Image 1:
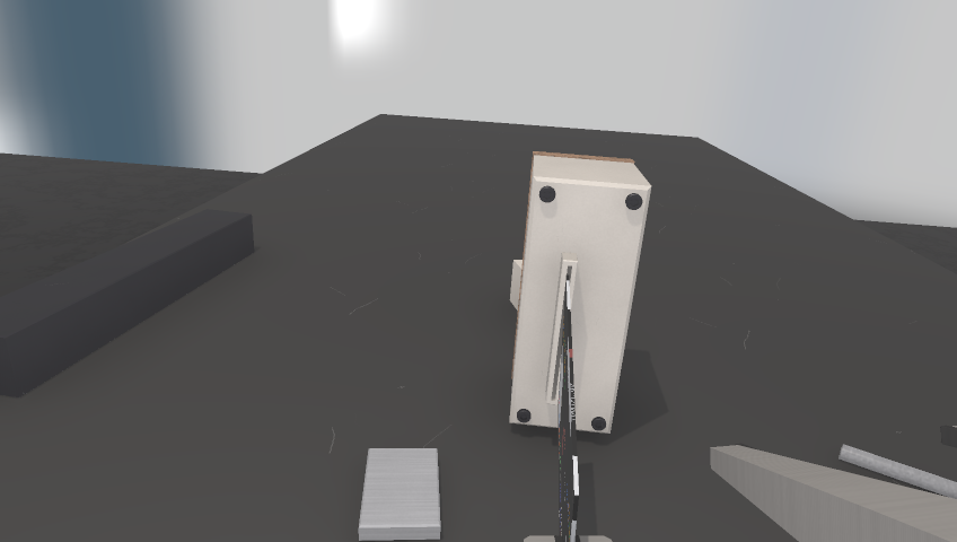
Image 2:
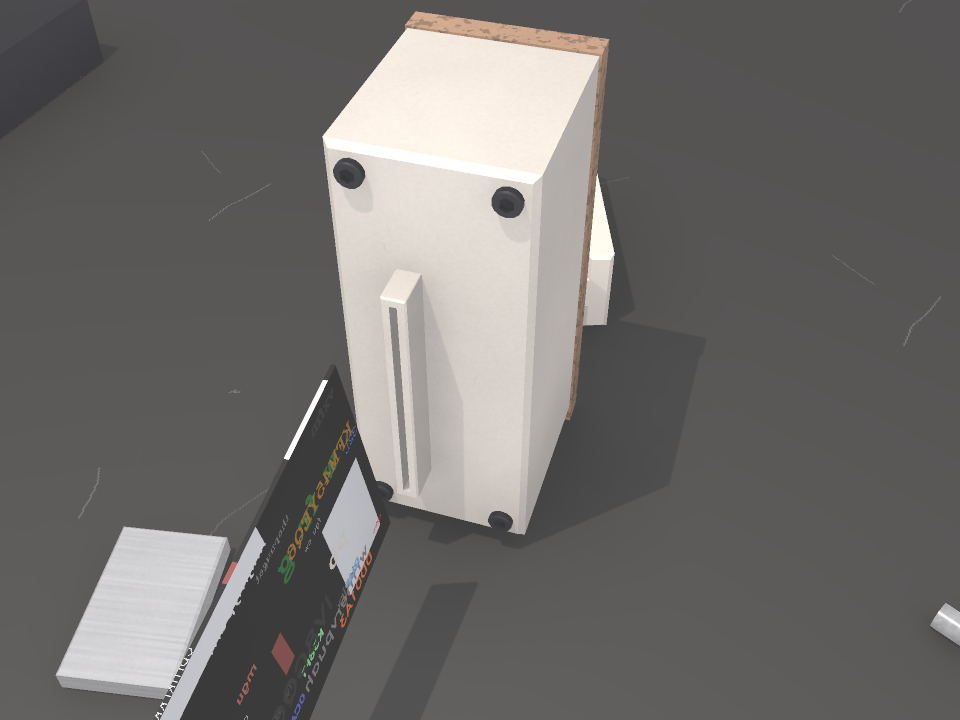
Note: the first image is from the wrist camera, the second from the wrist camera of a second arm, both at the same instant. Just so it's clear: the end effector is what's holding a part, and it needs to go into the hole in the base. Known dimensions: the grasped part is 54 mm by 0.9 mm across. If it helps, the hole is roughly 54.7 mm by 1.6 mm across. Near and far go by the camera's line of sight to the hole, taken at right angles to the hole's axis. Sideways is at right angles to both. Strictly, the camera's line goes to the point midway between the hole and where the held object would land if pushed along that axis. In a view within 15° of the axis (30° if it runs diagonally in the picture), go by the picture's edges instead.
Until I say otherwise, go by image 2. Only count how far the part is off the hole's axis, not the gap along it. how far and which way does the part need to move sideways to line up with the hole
2.4 mm right

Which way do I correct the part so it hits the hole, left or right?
right

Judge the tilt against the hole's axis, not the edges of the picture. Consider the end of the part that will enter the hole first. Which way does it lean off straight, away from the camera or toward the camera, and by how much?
Toward the camera, 8°

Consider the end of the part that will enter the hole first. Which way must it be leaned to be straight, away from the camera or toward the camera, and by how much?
Away from the camera, 8°

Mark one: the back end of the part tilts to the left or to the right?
right

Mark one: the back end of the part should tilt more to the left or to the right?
left

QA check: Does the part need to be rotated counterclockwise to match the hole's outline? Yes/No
No

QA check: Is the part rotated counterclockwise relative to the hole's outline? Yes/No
Yes

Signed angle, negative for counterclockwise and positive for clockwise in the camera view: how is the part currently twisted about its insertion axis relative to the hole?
-4°

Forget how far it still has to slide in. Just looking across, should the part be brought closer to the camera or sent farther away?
farther away

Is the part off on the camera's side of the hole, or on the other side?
the camera's side
